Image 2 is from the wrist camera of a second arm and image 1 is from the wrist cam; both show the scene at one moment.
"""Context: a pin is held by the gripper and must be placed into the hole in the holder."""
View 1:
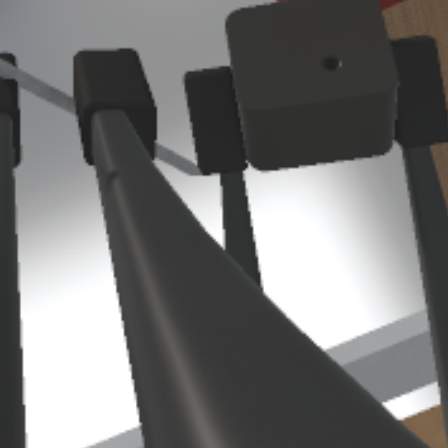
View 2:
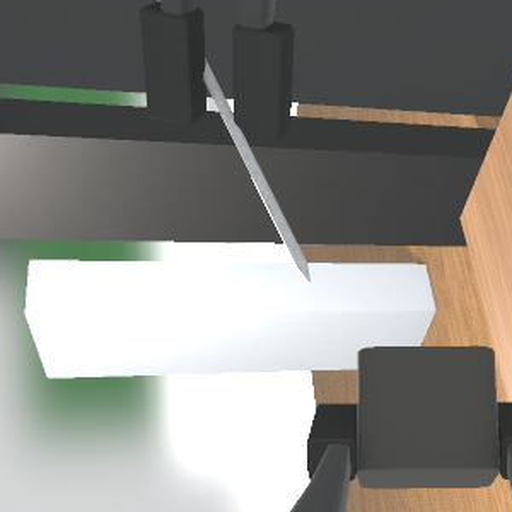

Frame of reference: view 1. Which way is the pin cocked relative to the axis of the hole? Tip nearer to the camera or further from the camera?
Further
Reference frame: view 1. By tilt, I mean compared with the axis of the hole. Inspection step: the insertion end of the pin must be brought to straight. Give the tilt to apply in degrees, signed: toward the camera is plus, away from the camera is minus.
6°
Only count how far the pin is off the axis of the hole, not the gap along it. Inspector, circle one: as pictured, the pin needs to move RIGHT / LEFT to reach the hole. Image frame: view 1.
Right
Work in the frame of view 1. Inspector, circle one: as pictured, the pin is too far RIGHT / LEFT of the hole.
Left
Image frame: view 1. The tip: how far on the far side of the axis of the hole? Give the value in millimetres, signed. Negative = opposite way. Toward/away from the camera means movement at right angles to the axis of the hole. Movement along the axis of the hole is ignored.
-23.4
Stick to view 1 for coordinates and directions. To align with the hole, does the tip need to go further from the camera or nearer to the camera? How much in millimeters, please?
23.4 mm further
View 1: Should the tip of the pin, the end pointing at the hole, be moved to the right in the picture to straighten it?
No
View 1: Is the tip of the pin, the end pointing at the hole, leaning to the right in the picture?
Yes
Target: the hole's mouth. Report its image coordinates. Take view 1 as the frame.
(331, 62)
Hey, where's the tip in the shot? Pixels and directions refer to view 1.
(201, 174)
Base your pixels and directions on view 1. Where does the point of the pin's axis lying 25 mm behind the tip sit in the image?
(116, 129)
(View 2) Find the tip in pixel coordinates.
(309, 281)
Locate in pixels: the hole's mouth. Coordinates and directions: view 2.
(441, 358)
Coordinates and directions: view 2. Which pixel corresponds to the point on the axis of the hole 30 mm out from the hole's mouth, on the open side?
(437, 230)
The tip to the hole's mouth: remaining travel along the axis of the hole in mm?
7.6 mm
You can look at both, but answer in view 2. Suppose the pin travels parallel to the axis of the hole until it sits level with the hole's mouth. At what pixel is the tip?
(308, 319)
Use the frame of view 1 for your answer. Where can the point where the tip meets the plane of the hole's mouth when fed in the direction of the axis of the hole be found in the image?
(206, 193)
